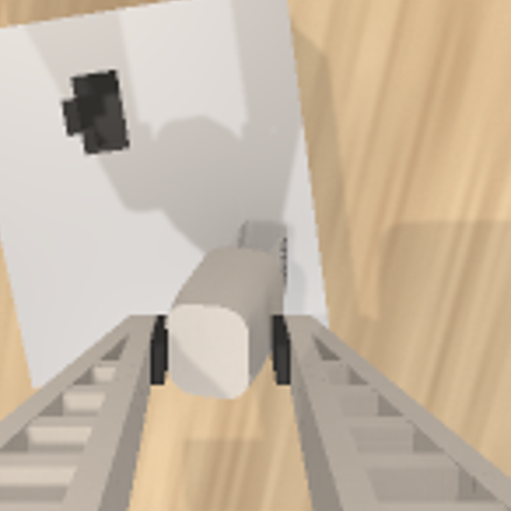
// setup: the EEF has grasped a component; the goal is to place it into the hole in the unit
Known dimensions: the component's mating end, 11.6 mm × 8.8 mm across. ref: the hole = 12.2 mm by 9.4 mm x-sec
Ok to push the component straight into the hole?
No. Swing the component's rear end 16.2 deg right and 11.5 deg toward the top of the picture, pivoting on its tip. Roll it 8.7 deg counterclockwise, as seen from its rear end. Move the component 26.2 mm left and 21.9 mm toward the top of the picture. Then push it straight in.
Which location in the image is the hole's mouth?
x=100, y=112
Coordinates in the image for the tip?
x=267, y=254
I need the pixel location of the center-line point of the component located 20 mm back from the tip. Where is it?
x=234, y=308
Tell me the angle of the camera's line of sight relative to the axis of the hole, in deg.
7.8
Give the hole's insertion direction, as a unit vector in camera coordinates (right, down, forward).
[0.00, -0.26, 0.97]
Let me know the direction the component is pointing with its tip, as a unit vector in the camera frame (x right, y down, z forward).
[0.28, -0.43, 0.86]
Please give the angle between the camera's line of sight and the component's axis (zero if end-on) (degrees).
26.7
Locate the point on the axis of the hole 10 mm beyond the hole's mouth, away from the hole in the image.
x=92, y=116
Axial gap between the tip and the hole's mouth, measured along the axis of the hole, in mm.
Hard to tell from nearly end-on: about 0 to 13 mm. A look from the side would settle it.
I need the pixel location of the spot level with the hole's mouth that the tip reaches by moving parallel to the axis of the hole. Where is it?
x=266, y=250
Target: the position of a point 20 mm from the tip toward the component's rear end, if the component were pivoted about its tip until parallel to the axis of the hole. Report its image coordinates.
x=274, y=283
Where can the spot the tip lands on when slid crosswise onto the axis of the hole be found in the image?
x=98, y=114
